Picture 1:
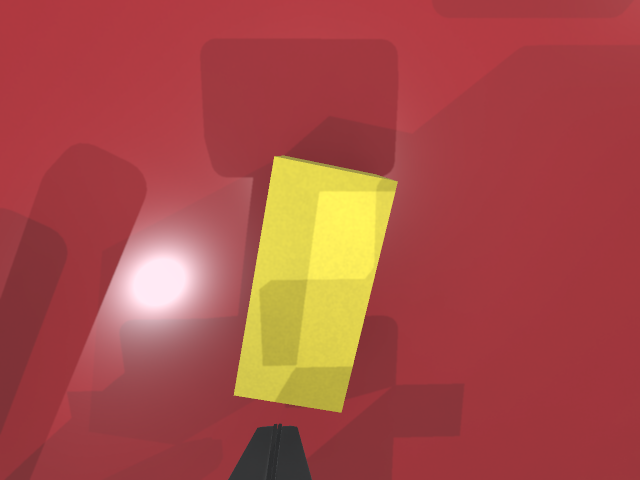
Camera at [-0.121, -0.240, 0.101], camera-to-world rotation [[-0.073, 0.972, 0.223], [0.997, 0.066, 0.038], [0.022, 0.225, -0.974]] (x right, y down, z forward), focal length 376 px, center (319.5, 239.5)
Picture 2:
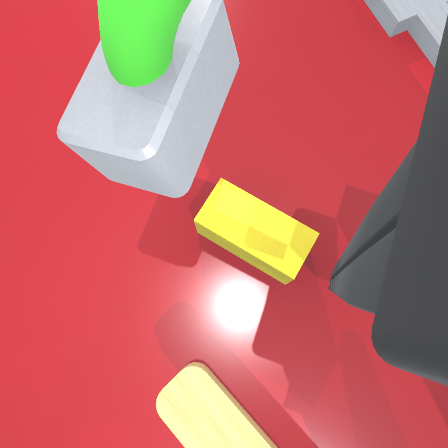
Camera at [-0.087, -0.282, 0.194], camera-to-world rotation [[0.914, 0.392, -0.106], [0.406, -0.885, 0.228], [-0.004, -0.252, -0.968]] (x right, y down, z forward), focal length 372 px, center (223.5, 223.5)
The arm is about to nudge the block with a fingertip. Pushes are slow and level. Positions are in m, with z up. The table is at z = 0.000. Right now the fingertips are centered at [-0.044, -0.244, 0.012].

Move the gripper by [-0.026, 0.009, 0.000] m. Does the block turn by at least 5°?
Yes.

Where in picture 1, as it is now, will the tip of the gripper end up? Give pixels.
[317, 352]

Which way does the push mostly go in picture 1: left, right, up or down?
up

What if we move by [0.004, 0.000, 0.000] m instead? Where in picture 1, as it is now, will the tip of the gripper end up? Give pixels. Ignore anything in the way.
[277, 448]

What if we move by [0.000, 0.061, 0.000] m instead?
[497, 446]

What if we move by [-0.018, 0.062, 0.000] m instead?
[512, 390]

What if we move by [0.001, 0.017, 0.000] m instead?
[340, 441]
